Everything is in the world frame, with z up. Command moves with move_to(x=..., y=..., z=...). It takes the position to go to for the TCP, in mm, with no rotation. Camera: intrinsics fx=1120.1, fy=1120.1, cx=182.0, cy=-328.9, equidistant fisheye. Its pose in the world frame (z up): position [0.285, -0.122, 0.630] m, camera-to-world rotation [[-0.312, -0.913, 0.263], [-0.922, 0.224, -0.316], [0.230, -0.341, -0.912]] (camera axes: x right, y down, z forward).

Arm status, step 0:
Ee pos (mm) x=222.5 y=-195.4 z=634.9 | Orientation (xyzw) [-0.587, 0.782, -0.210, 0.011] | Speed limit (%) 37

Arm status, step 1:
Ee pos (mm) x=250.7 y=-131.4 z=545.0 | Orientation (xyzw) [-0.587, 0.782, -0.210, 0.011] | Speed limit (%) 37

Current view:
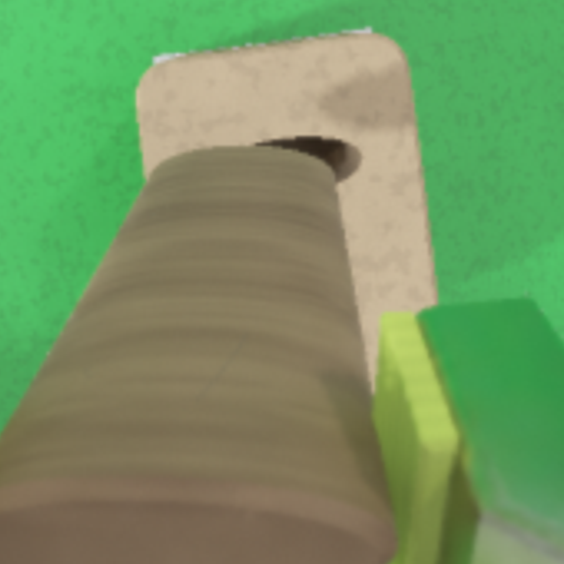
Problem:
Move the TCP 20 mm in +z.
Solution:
move_to(x=250.7, y=-131.4, z=565.0)
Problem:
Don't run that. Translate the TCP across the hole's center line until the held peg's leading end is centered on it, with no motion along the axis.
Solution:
move_to(x=245.0, y=-137.8, z=547.2)
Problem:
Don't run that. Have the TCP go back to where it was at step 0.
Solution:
move_to(x=222.5, y=-195.4, z=634.9)
